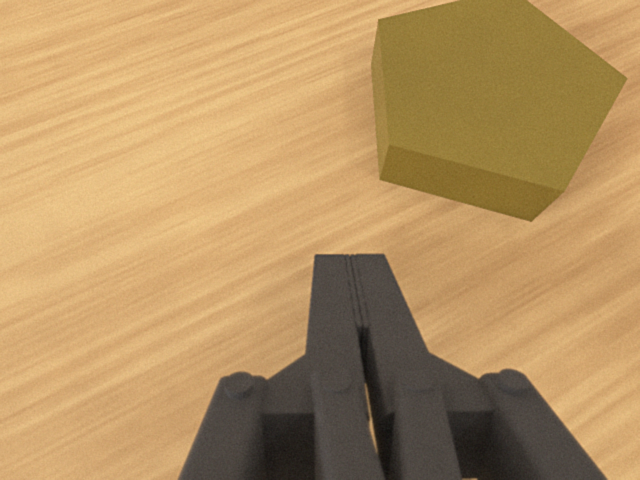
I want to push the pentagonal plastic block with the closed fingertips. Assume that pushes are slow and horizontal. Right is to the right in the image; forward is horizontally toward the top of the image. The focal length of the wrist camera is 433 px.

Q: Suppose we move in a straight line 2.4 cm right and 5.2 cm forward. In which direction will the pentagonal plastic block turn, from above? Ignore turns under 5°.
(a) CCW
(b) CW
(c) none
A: b

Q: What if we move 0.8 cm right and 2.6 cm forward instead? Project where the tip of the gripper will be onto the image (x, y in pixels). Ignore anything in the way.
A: (372, 193)
